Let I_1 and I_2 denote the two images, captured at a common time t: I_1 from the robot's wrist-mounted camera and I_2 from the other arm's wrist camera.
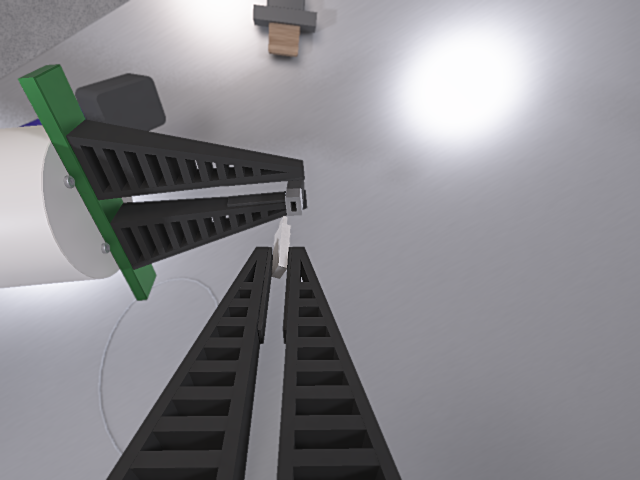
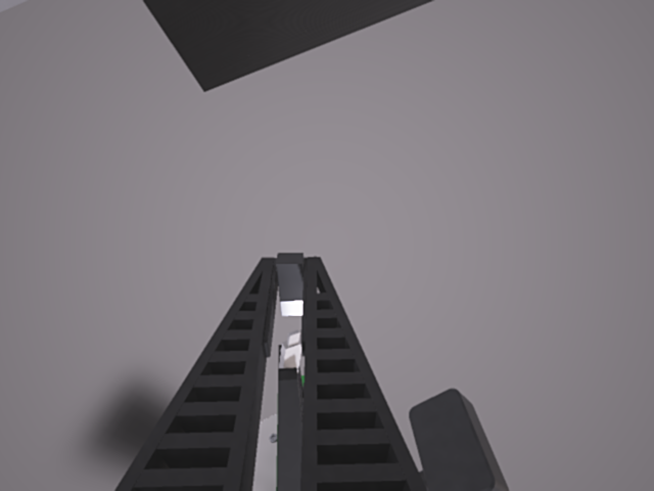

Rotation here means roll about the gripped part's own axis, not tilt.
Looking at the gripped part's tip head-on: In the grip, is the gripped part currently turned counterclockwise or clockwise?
Counterclockwise
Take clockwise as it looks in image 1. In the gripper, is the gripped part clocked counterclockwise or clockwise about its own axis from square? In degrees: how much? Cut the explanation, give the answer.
Clockwise, 26°
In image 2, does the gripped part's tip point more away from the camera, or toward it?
Toward
